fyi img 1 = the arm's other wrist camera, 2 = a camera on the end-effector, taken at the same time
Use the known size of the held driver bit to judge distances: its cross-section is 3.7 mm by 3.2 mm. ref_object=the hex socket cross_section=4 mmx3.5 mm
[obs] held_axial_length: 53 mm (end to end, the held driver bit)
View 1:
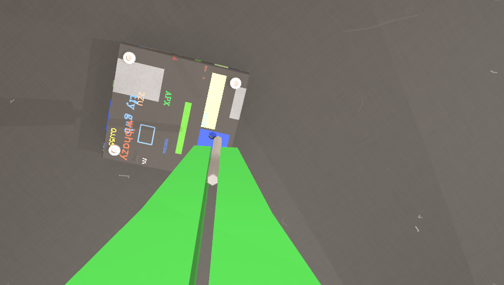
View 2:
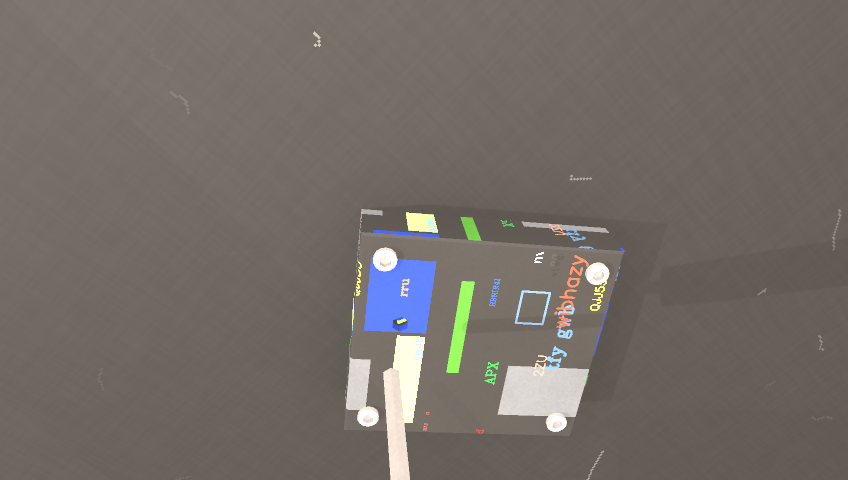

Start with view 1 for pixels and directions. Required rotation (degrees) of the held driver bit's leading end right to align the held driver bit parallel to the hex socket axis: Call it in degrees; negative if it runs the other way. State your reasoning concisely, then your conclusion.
Leading end at (217,139)
50 mm back along its center line: (213,176)
If it were straight, that would be at (215,182)
The difference has a component of 1.7 px left
At about 3.37 px/mm, that's 1.7 / 3.37 = 0.5 mm
Its rear end leans asin(0.5 / 50) = 1° that way, so its leading end points right
Final answer: -1
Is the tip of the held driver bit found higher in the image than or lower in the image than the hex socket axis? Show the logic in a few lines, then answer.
Leading end at (217,139), hex socket at (212,135)
Gap along the axis ≈ 14.8 mm
Pushed straight in, it lands at (218,131)
Its miss has a component of 3.7 px up in the image
Scale that way ≈ 2.06 px/mm
Offset = 3.7 / 2.06 = 1.8 mm
Final answer: higher
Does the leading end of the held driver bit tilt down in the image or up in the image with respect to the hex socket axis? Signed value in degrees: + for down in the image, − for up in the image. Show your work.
Leading end at (217,139)
50 mm back along its center line: (213,176)
If it were straight, that would be at (215,182)
The difference has a component of 5.9 px up in the image
At about 3.15 px/mm, that's 5.9 / 3.15 = 1.9 mm
Its rear end leans asin(1.9 / 50) = 2° that way, so its leading end points down in the image
Final answer: 2
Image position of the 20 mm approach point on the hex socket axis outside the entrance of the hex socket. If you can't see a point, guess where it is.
(210,147)
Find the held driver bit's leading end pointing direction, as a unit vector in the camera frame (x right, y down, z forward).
[-0.07, -0.22, 0.97]
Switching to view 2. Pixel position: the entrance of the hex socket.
(400,324)
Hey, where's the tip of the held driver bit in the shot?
(391,374)
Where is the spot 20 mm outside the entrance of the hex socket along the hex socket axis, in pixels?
(405,381)
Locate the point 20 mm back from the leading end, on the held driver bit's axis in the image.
(397,449)
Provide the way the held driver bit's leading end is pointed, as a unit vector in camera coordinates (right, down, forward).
[-0.11, -0.46, 0.88]
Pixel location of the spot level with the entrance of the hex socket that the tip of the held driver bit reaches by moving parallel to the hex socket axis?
(388,332)
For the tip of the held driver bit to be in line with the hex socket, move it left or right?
right
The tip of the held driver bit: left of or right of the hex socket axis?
left
